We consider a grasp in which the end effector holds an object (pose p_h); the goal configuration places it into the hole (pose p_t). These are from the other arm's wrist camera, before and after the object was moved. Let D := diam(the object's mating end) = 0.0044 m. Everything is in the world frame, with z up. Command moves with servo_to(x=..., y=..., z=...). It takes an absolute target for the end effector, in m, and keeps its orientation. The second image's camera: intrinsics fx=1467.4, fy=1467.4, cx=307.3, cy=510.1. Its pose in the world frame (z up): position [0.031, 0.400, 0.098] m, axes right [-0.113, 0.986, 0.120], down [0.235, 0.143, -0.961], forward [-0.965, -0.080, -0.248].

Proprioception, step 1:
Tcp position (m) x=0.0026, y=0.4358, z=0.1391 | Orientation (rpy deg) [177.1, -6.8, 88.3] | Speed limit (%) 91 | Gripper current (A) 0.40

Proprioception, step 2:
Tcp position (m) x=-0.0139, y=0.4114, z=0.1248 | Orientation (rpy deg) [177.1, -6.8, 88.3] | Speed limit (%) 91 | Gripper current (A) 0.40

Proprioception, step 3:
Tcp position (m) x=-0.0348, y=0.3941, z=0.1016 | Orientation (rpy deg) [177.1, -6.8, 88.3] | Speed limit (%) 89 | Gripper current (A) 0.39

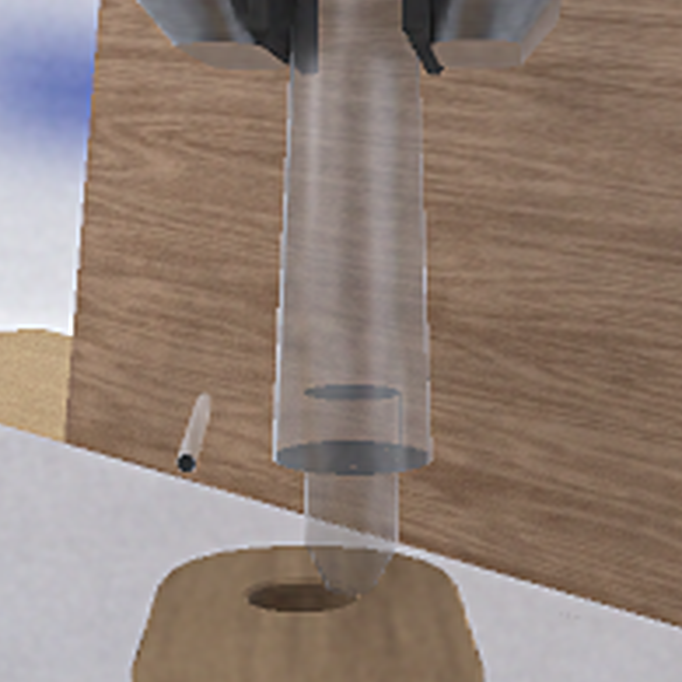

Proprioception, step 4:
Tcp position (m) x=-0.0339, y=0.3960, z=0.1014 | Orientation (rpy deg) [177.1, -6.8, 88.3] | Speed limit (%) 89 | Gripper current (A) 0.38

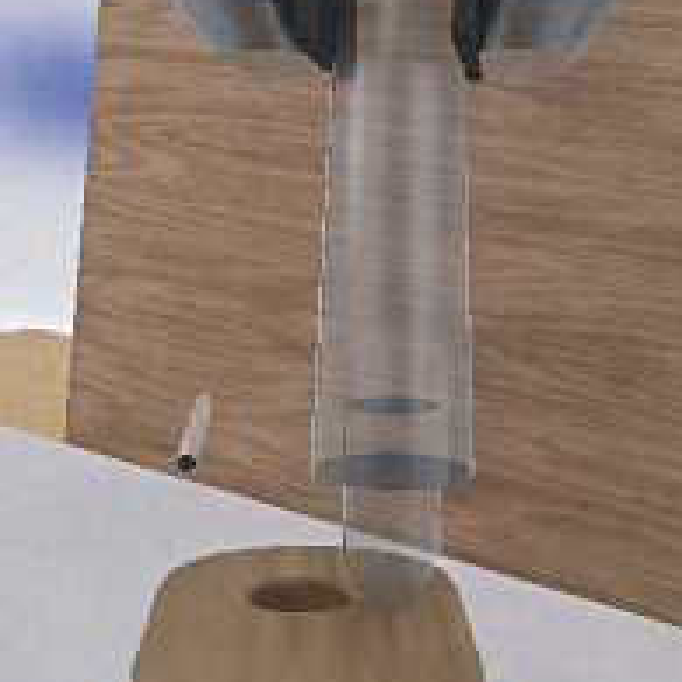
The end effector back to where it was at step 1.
servo_to(x=0.0026, y=0.4358, z=0.1391)

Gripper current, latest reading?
0.38 A

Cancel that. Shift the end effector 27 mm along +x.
servo_to(x=-0.0069, y=0.3960, z=0.1014)
